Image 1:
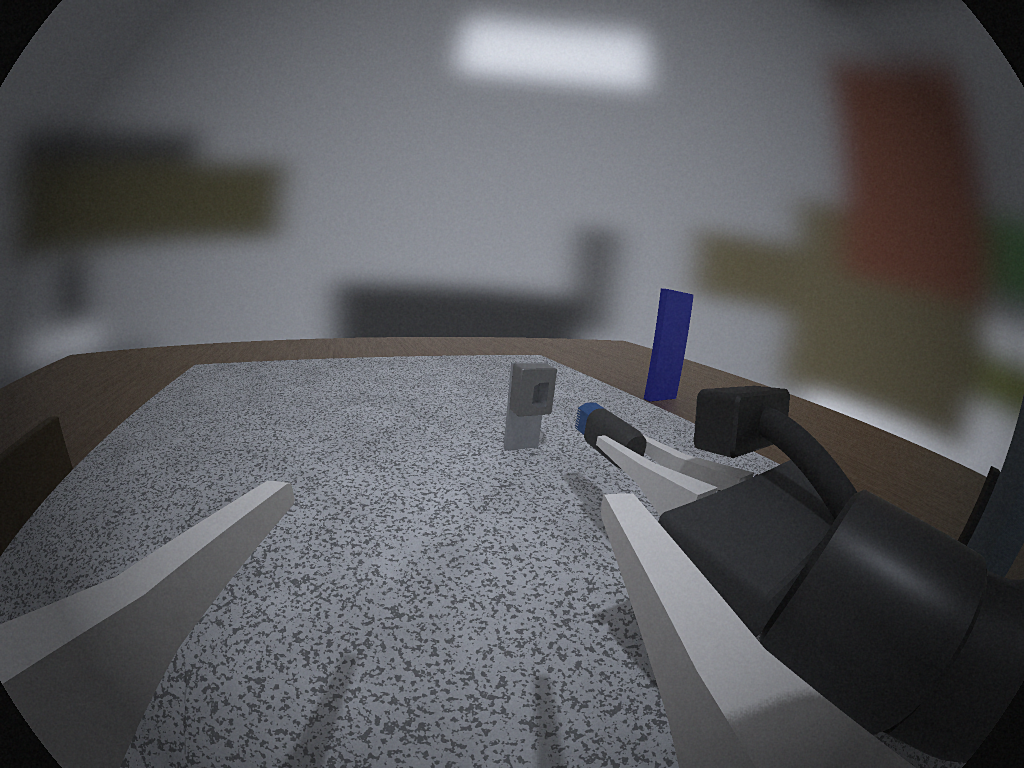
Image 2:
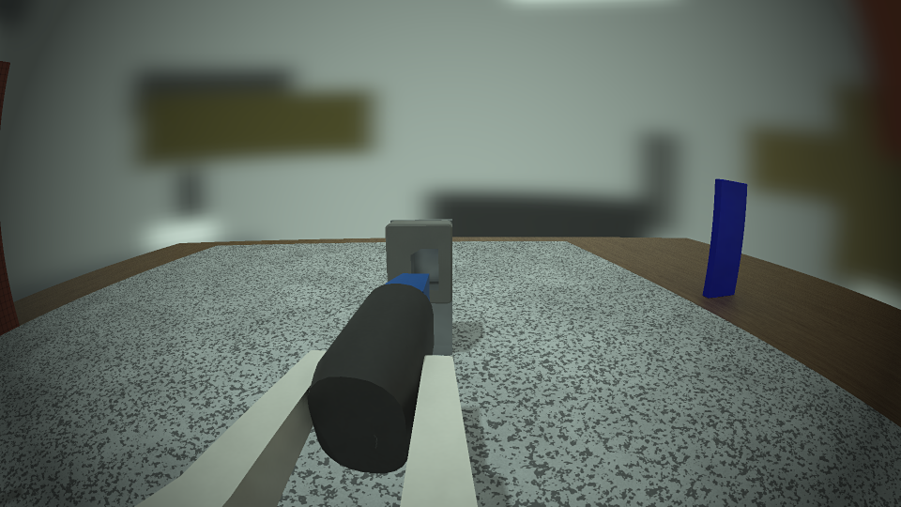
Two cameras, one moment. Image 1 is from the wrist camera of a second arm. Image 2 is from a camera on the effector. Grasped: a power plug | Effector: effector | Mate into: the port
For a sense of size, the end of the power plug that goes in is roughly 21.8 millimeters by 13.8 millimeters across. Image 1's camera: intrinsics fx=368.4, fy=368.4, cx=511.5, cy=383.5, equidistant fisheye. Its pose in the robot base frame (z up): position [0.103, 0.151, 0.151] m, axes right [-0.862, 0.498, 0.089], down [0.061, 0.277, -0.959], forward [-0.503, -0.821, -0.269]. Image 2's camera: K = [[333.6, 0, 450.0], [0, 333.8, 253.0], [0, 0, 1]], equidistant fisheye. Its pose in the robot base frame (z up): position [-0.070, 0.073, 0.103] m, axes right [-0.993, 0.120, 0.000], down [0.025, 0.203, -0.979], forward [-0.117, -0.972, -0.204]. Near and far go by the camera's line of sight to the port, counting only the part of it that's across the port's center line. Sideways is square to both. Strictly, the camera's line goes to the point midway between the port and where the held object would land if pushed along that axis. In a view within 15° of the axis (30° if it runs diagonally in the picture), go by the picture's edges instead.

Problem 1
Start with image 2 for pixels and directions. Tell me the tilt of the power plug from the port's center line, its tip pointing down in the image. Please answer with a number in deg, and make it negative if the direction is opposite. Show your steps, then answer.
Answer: Tip at (408, 305)
50 mm back along its center line: (368, 405)
If it were straight, that would be at (377, 400)
The difference has a component of 5.2 px down in the image
At about 4.23 px/mm, that's 5.2 / 4.23 = 1.2 mm
Its back end leans asin(1.2 / 50) = 1° that way, so its tip points up in the image
Answer: -1
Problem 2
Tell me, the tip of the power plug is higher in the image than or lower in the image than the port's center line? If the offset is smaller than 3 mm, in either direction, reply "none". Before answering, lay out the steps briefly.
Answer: Tip at (408, 305), port at (424, 269)
Gap along the axis ≈ 67.2 mm
Pushed straight in, it lands at (424, 259)
Its miss has a component of 10.6 px up in the image
Scale that way ≈ 1.89 px/mm
Offset = 10.6 / 1.89 = 5.6 mm
Answer: higher
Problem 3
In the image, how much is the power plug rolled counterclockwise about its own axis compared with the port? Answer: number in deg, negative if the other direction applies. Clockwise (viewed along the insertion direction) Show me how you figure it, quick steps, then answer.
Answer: Across its tip, its midline runs from (387, 305) to (429, 306)
Matched to the port, that would run from (387, 305) to (429, 306)
So it's rolled about 0°
Answer: 0
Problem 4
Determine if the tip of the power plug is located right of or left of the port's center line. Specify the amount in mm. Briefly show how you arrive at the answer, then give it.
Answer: Tip at (408, 305), port at (424, 269)
Gap along the axis ≈ 67.2 mm
Pushed straight in, it lands at (424, 259)
Its miss has a component of 0.3 px left
Scale that way ≈ 1.93 px/mm
Offset = 0.3 / 1.93 = 0.2 mm
Answer: left, 0.2 mm
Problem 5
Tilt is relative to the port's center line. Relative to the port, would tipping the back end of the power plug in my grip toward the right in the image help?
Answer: Yes
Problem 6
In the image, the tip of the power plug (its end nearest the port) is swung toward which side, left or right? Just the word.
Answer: right
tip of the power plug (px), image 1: (584, 417)
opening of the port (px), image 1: (540, 395)
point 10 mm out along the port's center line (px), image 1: (545, 398)
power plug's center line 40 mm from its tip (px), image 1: (617, 441)
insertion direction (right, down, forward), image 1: [-0.39, -0.28, 0.88]
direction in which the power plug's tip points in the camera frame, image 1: [-0.36, -0.31, 0.88]
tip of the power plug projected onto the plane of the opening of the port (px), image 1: (540, 389)
